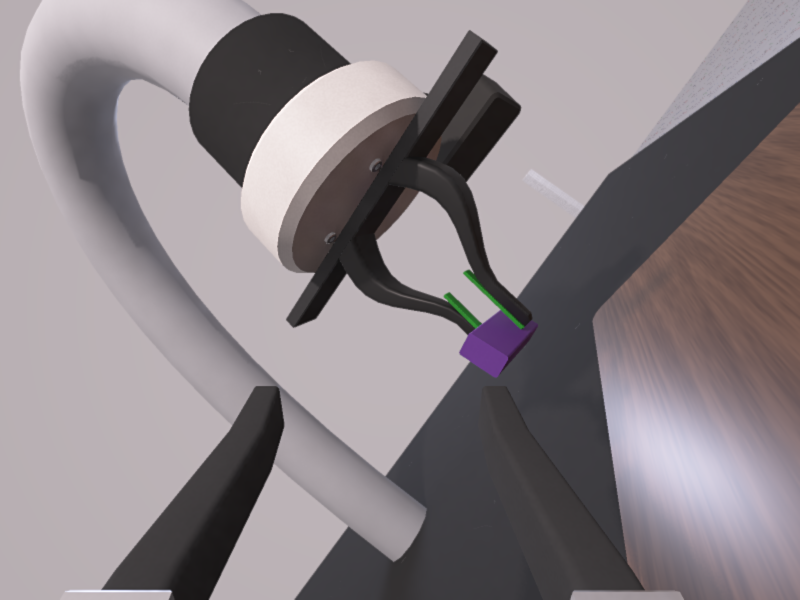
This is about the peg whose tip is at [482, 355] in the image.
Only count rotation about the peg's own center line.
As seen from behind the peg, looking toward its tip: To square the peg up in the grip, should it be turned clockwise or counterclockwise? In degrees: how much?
Counterclockwise, 14 deg
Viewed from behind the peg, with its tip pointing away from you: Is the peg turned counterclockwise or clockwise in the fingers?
Clockwise
